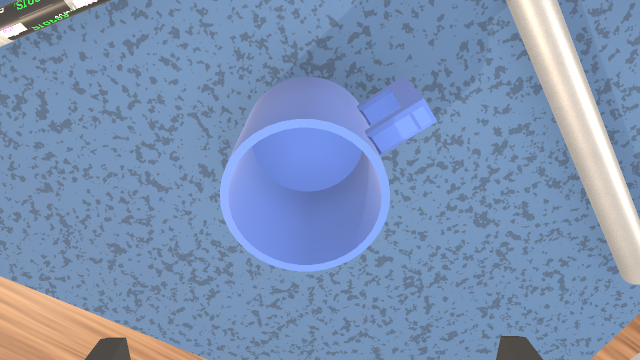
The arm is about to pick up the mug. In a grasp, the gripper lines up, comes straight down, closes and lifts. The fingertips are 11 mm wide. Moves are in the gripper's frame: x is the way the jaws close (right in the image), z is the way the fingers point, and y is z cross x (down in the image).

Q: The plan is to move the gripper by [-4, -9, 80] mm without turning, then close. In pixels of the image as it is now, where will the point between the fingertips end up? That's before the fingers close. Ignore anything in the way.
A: [305, 193]

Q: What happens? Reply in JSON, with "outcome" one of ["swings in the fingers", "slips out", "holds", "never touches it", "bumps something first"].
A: {"outcome": "holds"}
